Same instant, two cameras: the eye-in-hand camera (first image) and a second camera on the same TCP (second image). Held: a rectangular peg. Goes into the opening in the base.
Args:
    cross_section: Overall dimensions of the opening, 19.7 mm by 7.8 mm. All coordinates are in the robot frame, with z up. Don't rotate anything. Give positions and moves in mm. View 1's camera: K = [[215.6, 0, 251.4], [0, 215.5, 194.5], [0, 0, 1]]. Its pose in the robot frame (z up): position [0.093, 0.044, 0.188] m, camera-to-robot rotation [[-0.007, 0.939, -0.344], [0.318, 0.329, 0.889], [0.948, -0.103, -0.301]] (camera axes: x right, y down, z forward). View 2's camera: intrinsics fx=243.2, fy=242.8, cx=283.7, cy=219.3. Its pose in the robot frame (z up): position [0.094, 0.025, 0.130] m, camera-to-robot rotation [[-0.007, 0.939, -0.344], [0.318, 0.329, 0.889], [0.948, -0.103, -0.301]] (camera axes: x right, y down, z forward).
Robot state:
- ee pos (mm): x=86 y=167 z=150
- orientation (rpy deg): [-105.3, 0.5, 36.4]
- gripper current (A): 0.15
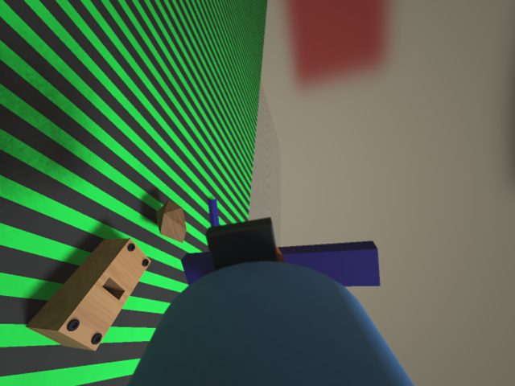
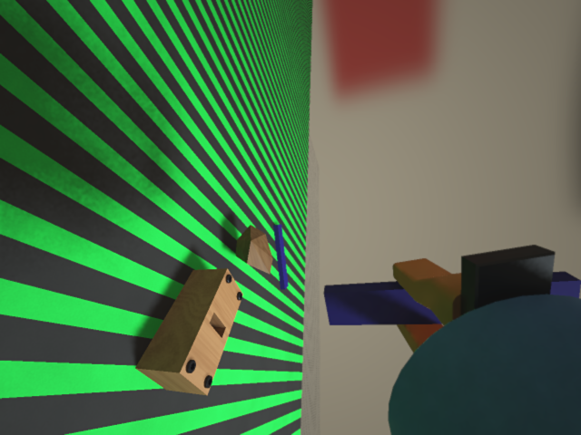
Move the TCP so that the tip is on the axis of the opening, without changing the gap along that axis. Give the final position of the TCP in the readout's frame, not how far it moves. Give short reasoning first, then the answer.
Now at x=86 y=167 z=150
Move by x=13 y=20 z=0
x: 86 + 13 = 99
y: 167 + 20 = 187
z: 150 + 0 = 150
So: x=99 y=187 z=150

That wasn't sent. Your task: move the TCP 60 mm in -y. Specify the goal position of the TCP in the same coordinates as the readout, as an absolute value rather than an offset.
x=86 y=107 z=150
